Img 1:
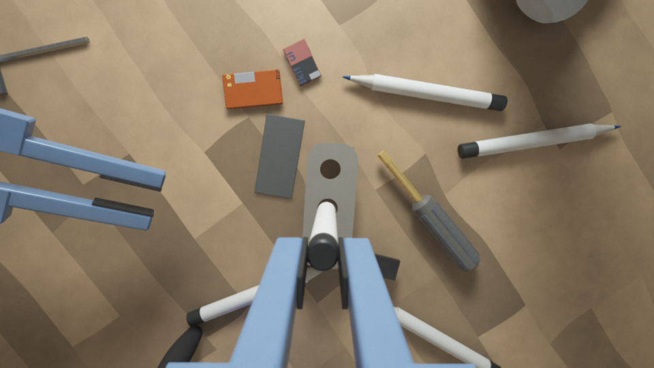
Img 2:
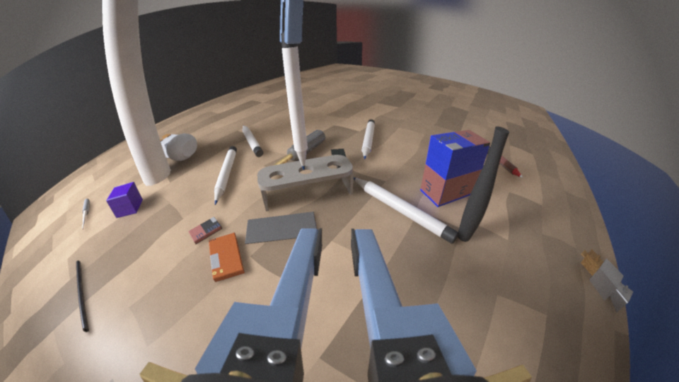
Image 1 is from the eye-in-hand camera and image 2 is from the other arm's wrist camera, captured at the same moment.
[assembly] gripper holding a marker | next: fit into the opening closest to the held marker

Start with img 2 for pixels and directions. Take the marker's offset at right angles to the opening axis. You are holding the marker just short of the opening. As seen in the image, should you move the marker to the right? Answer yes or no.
Yes
